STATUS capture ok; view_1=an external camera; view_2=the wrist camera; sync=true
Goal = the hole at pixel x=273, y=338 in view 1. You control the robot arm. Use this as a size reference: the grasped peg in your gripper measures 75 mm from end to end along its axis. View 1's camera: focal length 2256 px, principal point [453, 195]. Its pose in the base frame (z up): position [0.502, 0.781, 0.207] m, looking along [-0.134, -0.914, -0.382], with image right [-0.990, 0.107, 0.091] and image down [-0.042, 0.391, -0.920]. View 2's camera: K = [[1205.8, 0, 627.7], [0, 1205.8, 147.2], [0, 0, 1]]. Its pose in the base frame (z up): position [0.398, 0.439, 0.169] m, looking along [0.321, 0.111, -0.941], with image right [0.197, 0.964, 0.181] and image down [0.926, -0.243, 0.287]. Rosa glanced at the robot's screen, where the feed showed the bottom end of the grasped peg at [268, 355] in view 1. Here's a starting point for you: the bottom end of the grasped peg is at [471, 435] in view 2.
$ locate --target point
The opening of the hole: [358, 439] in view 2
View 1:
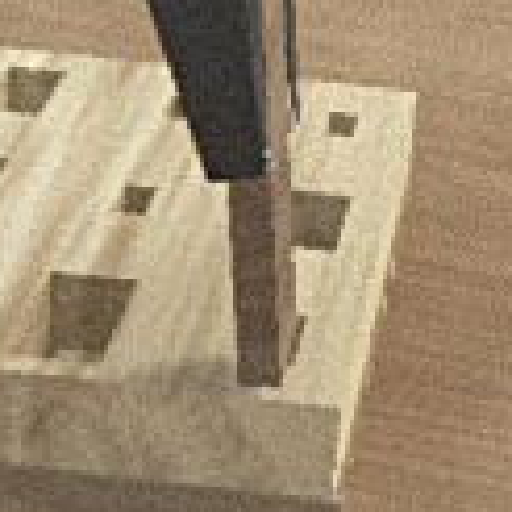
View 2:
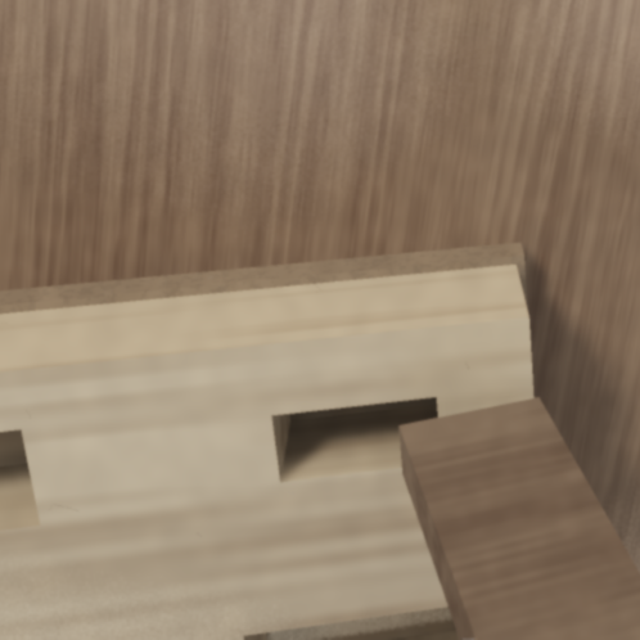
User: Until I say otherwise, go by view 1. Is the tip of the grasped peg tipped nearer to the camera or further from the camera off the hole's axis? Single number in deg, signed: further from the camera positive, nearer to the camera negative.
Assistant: 10
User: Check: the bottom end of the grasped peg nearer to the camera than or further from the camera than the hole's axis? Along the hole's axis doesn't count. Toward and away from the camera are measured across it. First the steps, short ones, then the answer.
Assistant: View 1: tip at [268, 355], hole at [273, 338]
View 2: tip at [471, 435], hole at [358, 439]
Let g be the gap along the axis, d the offset away from view 1's camera, and s the offset to the right in view 1
s ≈ -0.6 mm
In view 1 it looks -3.0 mm out along the axis: 0.9 g + 0.45 d = -3.0
In view 2 it looks 14.4 mm across the axis (right is positive): -0.97 d - 0.25 s = 14.4
Solving: g = 4.0 mm, d = -14.7 mm
=> nearer
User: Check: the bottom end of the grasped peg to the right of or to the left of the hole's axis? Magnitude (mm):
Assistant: left, 0.6 mm
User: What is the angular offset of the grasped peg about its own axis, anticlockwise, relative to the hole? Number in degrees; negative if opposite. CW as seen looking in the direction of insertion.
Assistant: -1
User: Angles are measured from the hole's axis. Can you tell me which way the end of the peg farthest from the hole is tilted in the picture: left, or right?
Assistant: Left
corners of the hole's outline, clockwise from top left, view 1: [254, 310], [307, 316], [292, 367], [236, 361]
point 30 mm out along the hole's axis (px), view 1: [283, 185]
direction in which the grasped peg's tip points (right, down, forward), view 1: [0.00, 0.84, 0.54]
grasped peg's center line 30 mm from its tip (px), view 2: [539, 584]
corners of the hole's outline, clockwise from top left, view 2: [271, 415], [436, 396], [442, 462], [280, 482]
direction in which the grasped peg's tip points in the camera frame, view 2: [-0.36, -0.34, 0.87]
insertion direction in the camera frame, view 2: [-0.18, -0.29, 0.94]
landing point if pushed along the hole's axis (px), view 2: [469, 419]
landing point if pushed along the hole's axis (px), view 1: [266, 375]
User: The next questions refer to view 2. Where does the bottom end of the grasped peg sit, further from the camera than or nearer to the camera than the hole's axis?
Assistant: nearer
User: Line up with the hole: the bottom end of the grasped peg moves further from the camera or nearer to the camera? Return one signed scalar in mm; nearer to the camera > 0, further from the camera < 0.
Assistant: -1.8
